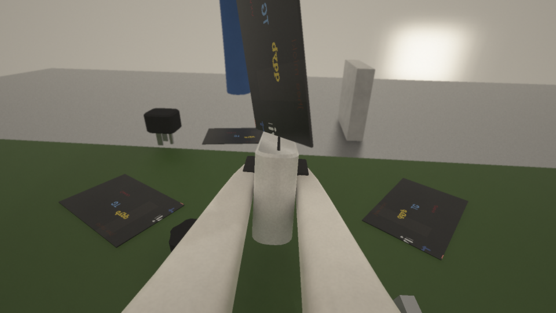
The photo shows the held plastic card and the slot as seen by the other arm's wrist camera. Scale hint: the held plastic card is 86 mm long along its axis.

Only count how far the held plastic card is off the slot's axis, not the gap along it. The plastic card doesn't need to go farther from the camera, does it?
Yes, it does.
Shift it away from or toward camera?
Away
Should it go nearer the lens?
No
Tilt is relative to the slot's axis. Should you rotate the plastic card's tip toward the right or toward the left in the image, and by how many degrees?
Toward the left, 11°
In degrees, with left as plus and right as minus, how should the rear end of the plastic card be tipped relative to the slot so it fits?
-11°
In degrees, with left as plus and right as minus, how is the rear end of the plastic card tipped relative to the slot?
+11°
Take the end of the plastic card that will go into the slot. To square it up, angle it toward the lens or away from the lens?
Toward the lens
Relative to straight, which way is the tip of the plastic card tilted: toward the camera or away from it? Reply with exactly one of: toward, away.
away
